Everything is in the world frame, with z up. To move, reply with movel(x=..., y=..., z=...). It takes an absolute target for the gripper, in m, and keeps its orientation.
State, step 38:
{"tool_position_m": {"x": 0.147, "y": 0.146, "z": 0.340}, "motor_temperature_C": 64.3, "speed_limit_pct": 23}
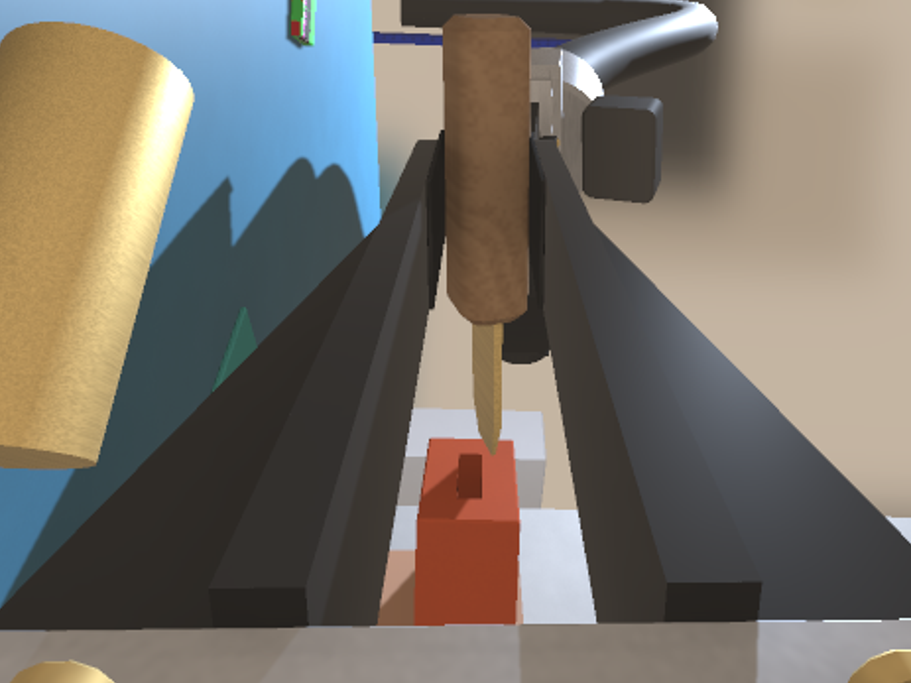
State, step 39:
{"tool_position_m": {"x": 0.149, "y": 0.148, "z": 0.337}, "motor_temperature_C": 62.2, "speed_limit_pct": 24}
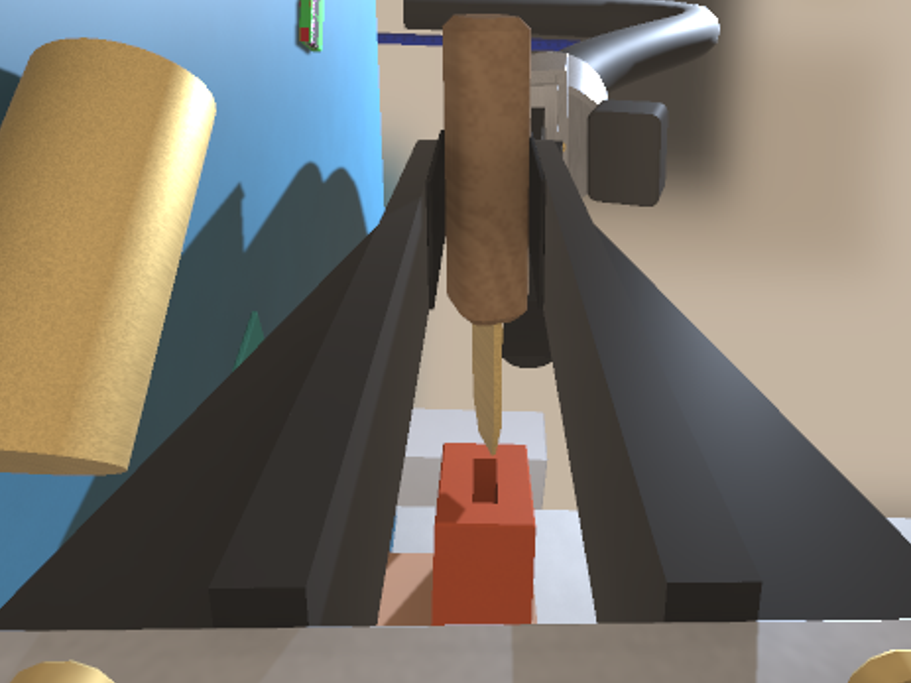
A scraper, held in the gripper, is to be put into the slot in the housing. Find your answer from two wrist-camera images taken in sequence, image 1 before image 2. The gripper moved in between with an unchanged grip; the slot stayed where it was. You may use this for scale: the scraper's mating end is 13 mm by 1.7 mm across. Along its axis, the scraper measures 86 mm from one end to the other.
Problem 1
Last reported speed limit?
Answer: 24%

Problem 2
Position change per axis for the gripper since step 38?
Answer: {"x": 0.002, "y": 0.002, "z": -0.003}
